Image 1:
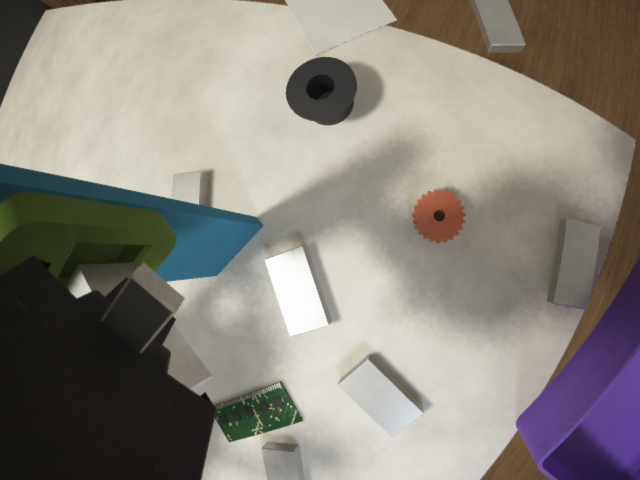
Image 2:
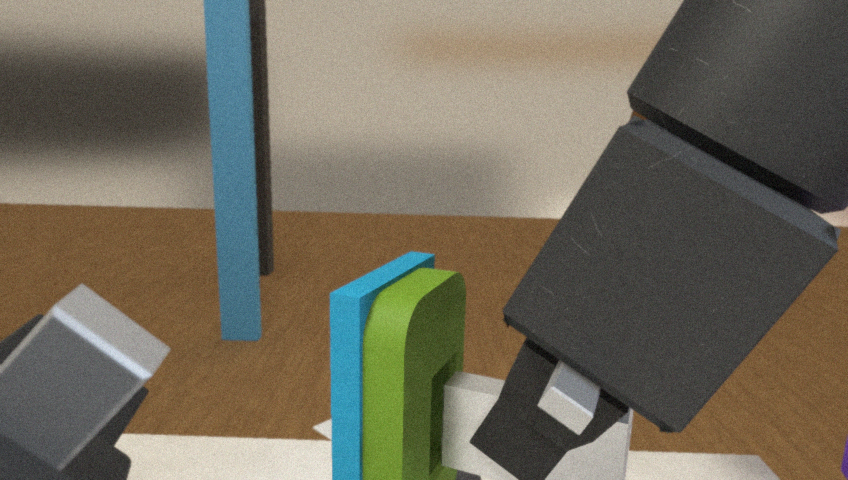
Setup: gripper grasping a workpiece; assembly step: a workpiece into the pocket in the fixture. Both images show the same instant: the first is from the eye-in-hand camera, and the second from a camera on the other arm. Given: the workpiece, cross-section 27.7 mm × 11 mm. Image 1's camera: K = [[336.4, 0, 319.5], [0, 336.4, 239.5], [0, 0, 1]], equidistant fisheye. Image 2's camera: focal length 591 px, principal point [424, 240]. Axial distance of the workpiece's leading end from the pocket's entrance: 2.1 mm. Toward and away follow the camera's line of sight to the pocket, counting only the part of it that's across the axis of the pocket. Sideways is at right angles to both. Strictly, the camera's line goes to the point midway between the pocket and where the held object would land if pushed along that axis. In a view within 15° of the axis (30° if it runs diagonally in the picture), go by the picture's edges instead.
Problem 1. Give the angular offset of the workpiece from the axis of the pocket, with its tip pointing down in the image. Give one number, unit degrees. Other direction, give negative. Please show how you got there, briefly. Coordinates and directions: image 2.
Tip at [447, 417]
50 mm back along its center line: [608, 455]
If it were straight, that would be at [608, 454]
The difference has a component of 0.6 px down in the image
At about 3.61 px/mm, that's 0.6 / 3.61 = 0.2 mm
Its tail end leans asin(0.2 / 50) = 0° that way
So: 0
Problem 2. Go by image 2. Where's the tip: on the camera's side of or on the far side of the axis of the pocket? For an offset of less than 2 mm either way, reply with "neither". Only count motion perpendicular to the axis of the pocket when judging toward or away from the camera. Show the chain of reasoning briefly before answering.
Image 2: tip at [447, 417], pocket at [442, 419]
Image 1: tip at [100, 271], pocket at [104, 264]
Let g be the gap along the axis, d the offset away from image 2's camera, and s the offset downward in image 2
s ≈ -1.0 mm
In image 2 it looks 1.2 mm out along the axis: 0.95 g + 0.3 d = 1.2
In image 1 it looks -3.0 mm across the axis (right is positive): 0.97 d + 0.23 s = -3.0
Solving: g = 2.2 mm, d = -2.9 mm
So: camera's side
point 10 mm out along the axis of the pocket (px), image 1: [116, 284]
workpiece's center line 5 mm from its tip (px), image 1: [106, 282]
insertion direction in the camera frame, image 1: [-0.66, -0.72, 0.20]
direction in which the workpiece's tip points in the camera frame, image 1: [-0.66, -0.72, 0.20]
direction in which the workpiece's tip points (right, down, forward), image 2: [-0.92, -0.11, 0.37]
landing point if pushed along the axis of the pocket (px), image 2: [440, 415]
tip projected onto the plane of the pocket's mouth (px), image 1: [98, 267]
